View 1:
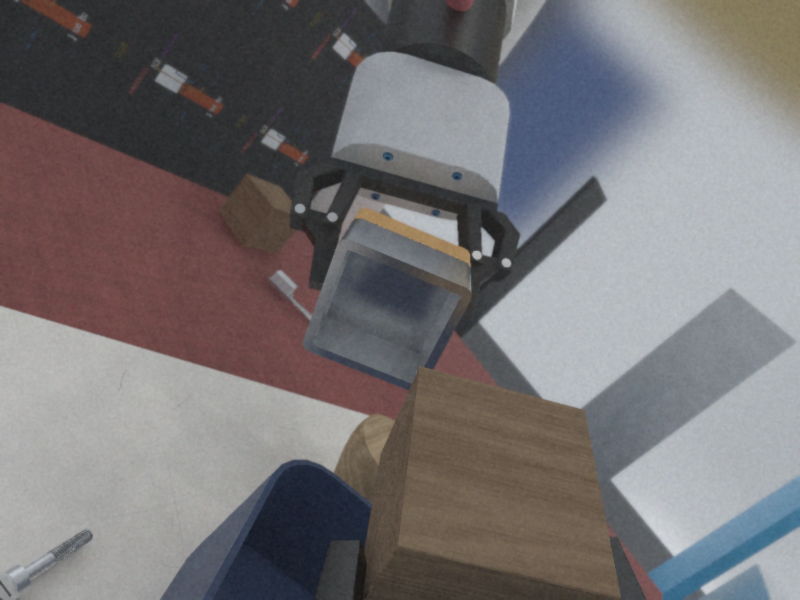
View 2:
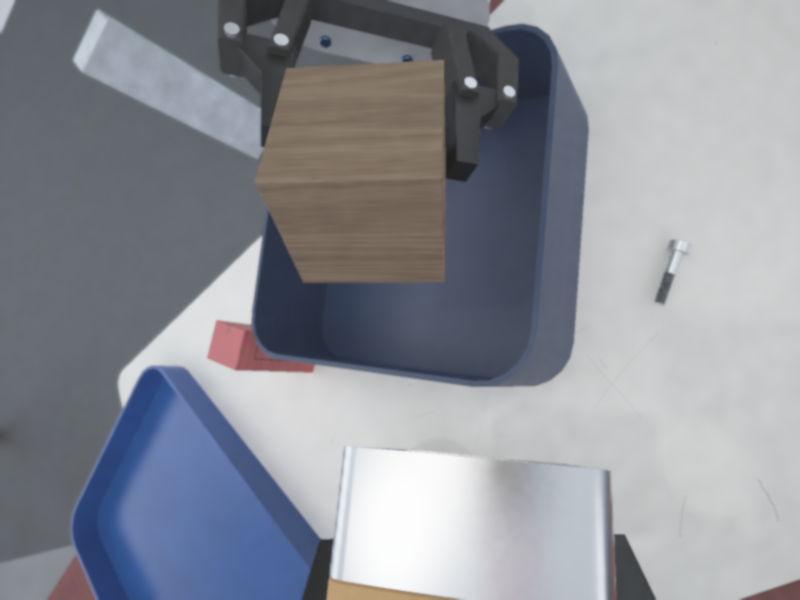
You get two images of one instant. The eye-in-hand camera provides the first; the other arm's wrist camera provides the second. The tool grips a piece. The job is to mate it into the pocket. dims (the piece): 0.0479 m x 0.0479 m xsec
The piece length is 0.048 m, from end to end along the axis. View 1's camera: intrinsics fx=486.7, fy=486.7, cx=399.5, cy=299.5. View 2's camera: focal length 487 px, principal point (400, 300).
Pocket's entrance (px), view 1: (383, 321)
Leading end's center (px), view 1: (473, 432)
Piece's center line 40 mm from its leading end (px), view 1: (471, 572)
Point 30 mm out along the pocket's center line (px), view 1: (371, 362)
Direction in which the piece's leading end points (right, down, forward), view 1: [0.12, -0.66, 0.74]
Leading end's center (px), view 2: (361, 238)
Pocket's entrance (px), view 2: (476, 456)
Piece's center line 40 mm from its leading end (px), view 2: (372, 143)
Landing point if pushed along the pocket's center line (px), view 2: (338, 444)
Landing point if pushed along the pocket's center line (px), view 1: (469, 334)
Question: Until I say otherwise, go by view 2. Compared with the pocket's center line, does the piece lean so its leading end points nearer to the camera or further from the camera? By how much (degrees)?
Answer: Nearer, 13.9°
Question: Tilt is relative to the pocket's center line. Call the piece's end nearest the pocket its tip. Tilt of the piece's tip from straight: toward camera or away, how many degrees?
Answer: Toward, 13.9°
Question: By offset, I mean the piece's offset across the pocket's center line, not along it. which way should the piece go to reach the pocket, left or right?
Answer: right
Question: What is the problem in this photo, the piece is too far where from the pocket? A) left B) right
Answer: A
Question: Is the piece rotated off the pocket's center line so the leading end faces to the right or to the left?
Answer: Right
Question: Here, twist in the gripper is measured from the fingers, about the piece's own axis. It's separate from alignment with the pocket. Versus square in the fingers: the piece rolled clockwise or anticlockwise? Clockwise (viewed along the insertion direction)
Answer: Clockwise
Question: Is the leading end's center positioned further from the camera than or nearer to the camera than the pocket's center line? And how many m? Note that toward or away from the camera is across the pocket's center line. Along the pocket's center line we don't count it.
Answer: Nearer, 0.0027 m
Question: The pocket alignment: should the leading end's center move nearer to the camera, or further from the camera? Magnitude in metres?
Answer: Further, 0.0027 m
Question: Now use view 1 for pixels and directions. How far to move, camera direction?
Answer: 1.2 mm toward the camera.
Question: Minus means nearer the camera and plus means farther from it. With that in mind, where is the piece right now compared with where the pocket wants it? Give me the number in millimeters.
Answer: +1.2 mm
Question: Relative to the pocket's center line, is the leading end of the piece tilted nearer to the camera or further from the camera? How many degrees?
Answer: Nearer, 14.0°
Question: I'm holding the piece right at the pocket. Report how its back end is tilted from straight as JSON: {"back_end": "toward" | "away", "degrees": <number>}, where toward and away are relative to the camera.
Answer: {"back_end": "away", "degrees": 14.0}
